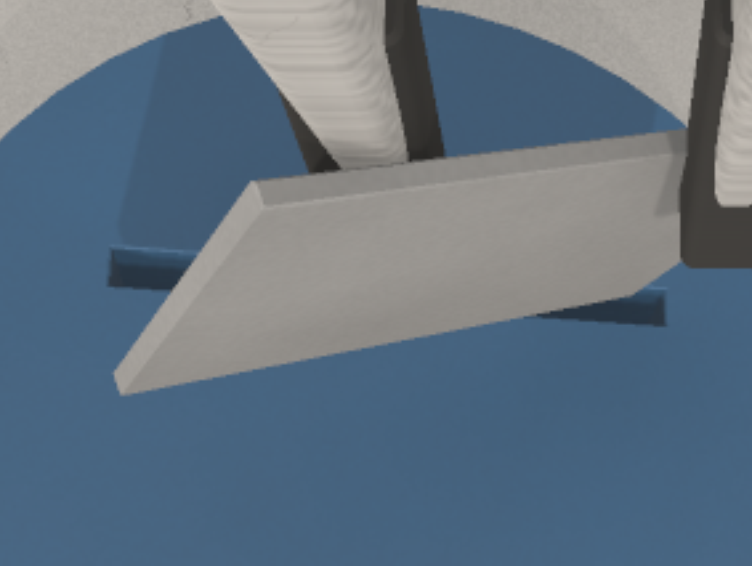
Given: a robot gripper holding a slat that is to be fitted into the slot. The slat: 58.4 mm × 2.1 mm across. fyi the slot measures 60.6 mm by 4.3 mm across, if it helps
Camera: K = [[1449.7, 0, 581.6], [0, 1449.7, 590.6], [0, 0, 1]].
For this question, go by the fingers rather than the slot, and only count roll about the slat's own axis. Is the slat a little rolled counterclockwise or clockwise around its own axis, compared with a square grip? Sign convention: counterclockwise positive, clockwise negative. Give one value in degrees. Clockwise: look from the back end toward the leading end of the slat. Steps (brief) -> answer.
Across its leading end, its midline runs from (396, 320) to (403, 340)
Square in the fingers, that would run from (400, 321) to (399, 340)
So it's rolled about 22° counterclockwise
Answer: 22
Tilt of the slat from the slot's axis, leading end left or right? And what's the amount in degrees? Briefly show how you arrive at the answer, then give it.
Leading end at (399, 330)
30 mm back along its center line: (543, 204)
If it were straight, that would be at (419, 187)
The difference has a component of 127.3 px right
At about 12.32 px/mm, that's 127.3 / 12.32 = 10.3 mm
Its back end leans asin(10.3 / 30) = 20° that way, so its leading end points left
Answer: left, 20 degrees
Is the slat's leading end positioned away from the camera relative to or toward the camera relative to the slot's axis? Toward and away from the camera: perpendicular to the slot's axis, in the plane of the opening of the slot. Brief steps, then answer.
Leading end at (399, 330), slot at (397, 287)
Gap along the axis ≈ 11.9 mm
Pushed straight in, it lands at (394, 373)
Its miss has a component of 85.7 px toward the camera
Scale that way ≈ 8.59 px/mm
Offset = 85.7 / 8.59 = 10.0 mm
Answer: toward
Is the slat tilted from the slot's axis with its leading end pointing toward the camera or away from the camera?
toward
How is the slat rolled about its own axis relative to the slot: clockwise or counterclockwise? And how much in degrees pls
counterclockwise, 22 degrees
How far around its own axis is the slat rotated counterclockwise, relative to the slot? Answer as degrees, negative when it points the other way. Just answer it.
22
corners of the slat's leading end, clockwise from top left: (116, 373), (621, 278), (627, 296), (124, 395)
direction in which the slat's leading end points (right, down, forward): [-0.50, 0.20, 0.84]
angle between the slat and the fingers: 30 degrees
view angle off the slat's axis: 32 degrees
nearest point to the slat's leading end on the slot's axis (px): (403, 238)
